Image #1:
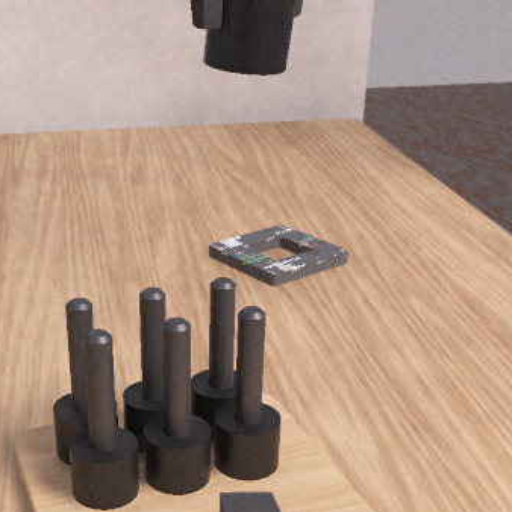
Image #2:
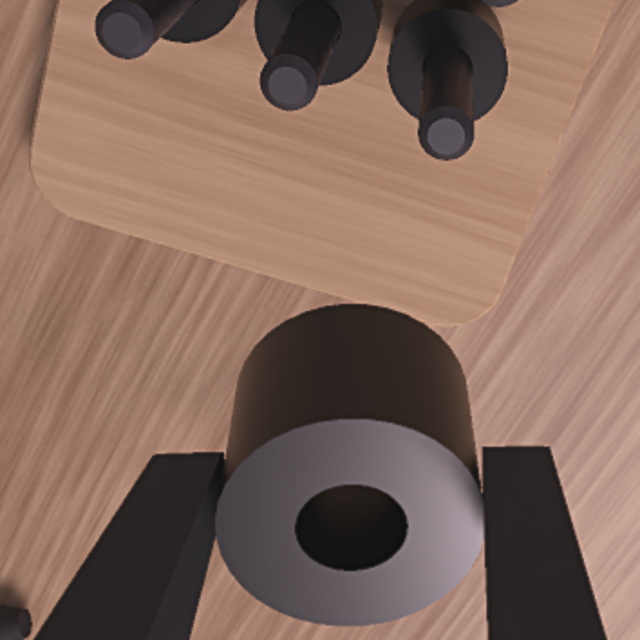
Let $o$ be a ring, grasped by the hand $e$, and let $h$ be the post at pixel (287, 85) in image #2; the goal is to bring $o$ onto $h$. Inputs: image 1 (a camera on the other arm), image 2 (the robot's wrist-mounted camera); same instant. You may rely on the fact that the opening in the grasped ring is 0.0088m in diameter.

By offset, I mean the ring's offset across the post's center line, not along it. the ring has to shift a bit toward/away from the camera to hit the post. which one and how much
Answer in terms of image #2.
toward, 5 mm
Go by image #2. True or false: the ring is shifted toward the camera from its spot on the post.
False
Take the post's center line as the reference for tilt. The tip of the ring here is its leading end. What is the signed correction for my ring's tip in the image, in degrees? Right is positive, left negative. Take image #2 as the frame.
5°
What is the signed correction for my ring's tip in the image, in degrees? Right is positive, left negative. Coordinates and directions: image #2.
5°
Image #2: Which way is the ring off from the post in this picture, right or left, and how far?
Right, 17 mm
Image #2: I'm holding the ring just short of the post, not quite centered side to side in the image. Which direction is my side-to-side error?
Rightward.
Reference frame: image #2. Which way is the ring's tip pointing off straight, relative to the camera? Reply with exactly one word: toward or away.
toward
